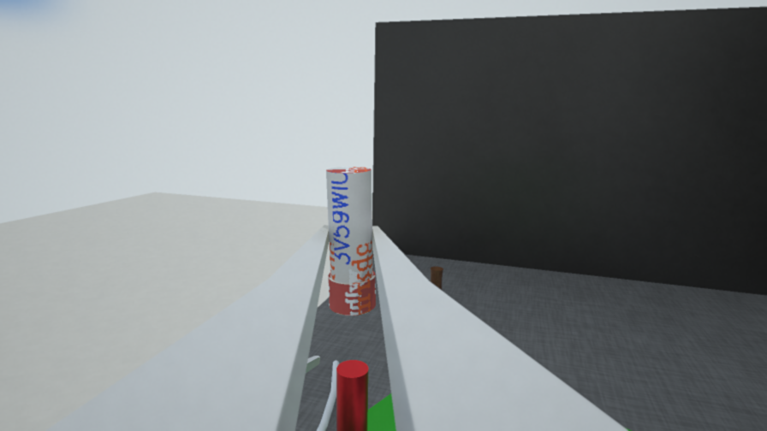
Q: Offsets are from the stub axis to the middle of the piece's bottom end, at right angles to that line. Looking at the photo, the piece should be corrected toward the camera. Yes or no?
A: Yes

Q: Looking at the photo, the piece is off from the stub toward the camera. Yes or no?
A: No

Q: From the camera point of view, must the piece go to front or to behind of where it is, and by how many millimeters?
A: To front, 2 mm

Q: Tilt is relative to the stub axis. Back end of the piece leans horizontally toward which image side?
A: Left

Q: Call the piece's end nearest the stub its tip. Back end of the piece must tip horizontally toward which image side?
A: Right
